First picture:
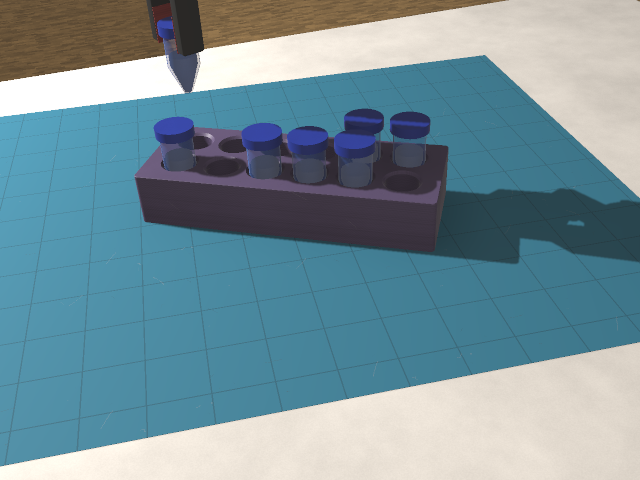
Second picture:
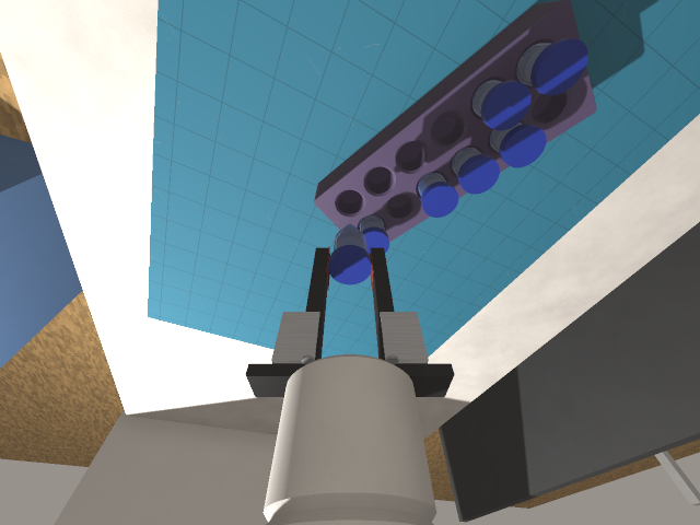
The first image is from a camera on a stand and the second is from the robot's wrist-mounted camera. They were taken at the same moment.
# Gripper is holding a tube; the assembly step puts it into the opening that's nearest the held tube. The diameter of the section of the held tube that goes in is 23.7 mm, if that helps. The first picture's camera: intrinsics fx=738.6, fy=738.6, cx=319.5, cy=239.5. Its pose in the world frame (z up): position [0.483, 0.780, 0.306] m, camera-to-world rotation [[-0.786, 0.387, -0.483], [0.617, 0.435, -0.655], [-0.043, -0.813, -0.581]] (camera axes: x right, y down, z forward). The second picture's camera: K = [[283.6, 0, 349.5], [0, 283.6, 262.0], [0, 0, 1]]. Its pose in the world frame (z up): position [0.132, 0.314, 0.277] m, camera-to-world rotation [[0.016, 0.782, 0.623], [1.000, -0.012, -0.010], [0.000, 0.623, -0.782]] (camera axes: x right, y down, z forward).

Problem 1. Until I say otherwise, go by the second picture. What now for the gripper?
It's lined up and straight, so slide it straight in.
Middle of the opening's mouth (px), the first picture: [196, 141]
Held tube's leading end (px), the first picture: [188, 92]
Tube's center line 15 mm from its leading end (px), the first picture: [185, 73]
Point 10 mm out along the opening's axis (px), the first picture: [194, 129]
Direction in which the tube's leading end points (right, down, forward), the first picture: [0.04, 0.81, 0.58]
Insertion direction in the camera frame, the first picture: [0.04, 0.81, 0.58]
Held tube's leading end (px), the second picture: [350, 226]
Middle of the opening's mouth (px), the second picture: [350, 203]
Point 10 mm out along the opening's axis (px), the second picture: [350, 208]
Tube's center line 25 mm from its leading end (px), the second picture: [350, 244]
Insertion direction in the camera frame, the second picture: [0.00, -0.62, 0.78]
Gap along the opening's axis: 41 mm
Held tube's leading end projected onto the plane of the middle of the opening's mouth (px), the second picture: [350, 203]
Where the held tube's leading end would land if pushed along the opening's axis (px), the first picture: [196, 140]
